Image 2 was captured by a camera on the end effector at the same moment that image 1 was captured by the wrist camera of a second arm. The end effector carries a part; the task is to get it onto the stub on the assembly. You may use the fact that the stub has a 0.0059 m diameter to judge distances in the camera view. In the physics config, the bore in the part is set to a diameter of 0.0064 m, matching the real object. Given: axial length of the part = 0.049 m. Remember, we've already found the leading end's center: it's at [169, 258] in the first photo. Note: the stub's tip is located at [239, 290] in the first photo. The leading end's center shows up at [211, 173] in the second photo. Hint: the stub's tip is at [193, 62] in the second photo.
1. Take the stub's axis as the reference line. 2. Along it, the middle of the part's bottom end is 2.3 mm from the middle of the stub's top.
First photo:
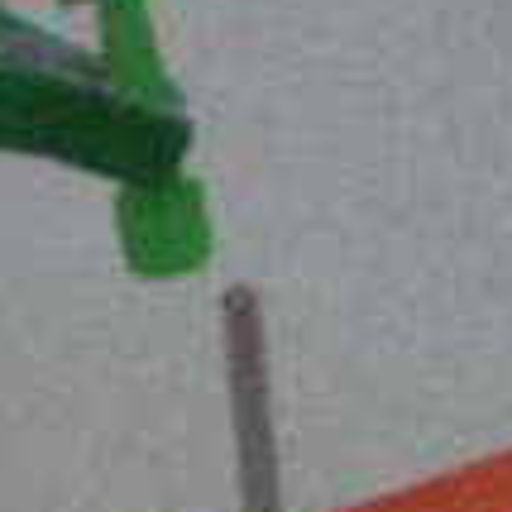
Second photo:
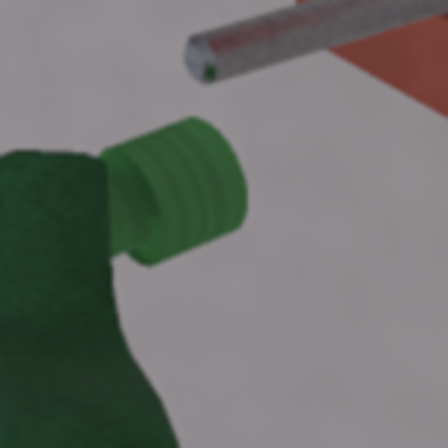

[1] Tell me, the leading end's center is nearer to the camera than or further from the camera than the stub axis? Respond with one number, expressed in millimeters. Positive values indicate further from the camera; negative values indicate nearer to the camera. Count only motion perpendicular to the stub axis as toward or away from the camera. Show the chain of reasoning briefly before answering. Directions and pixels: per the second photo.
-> The second photo: leading end at [211, 173], stub at [193, 62]
The first photo: leading end at [169, 258], stub at [239, 290]
Let g be the gap along the axis, d the offset away from the second photo's camera, and s the offset downward in the second photo
s ≈ 12.1 mm
In the second photo it looks 1.7 mm out along the axis: 0.87 g + 0.49 d - 0.02 s = 1.7
In the first photo it looks -9.6 mm across the axis (right is positive): 0.61 d - 0.79 s = -9.6
Solving: g = 2.3 mm, d = -0.1 mm
Answer: -0.1
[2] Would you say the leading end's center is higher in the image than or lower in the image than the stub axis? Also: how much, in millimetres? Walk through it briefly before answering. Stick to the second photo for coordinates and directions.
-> Leading end at [211, 173], stub at [193, 62]
Gap along the axis ≈ 2.3 mm
Pushed straight on, it lands at [229, 167]
Its miss has a component of 111.5 px toward the bottom of the picture
Scale that way ≈ 9.2 px/mm
Offset = 111.5 / 9.2 = 12.1 mm
Answer: Lower, 12.1 mm
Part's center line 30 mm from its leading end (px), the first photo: [133, 69]
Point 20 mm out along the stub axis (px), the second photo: [32, 110]
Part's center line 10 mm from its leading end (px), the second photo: [134, 204]
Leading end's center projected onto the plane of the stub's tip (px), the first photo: [171, 272]
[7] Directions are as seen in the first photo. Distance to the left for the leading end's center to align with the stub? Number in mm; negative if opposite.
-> -9.4
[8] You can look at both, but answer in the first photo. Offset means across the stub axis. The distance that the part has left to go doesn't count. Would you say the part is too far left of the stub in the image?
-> Yes
